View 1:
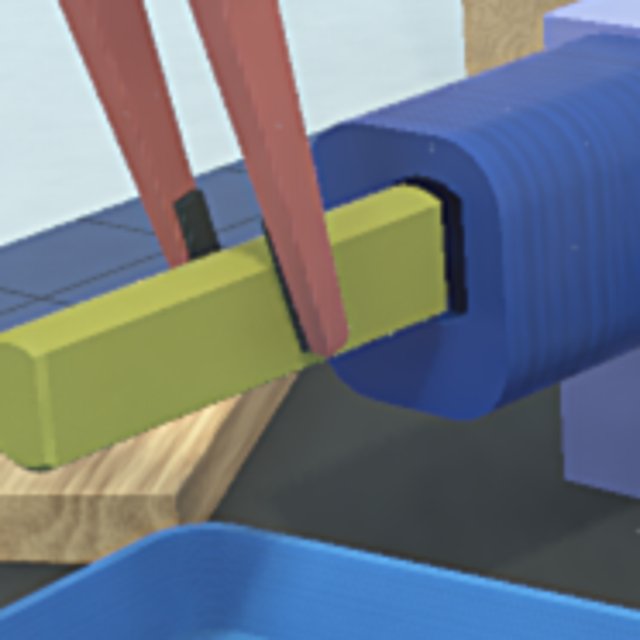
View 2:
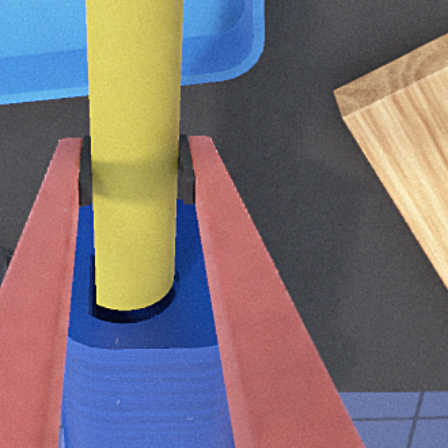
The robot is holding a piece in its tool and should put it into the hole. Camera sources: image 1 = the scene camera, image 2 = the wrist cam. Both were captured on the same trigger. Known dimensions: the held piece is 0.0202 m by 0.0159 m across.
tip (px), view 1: (419, 249)
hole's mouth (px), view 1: (429, 250)
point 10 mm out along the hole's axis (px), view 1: (384, 268)
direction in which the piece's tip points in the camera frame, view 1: [0.75, -0.31, 0.59]
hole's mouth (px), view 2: (124, 281)
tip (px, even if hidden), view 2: (125, 278)
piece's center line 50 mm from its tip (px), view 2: (123, 73)
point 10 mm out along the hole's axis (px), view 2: (123, 246)
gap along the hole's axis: 2 mm
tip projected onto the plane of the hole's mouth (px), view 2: (125, 284)
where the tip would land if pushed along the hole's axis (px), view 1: (427, 246)

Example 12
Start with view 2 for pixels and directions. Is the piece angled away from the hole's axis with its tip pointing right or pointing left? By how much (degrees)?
0°

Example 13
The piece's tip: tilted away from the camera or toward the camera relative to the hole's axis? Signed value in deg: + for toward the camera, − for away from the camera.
0

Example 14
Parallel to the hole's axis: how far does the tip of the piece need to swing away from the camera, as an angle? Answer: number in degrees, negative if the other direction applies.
0

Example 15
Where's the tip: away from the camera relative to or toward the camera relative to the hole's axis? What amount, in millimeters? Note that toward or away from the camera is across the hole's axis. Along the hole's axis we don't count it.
toward, 1 mm

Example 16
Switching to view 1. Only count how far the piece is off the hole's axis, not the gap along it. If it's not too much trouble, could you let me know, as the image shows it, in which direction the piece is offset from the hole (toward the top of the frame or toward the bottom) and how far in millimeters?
Toward the top of the frame, 1 mm

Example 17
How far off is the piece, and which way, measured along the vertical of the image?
1 mm toward the top
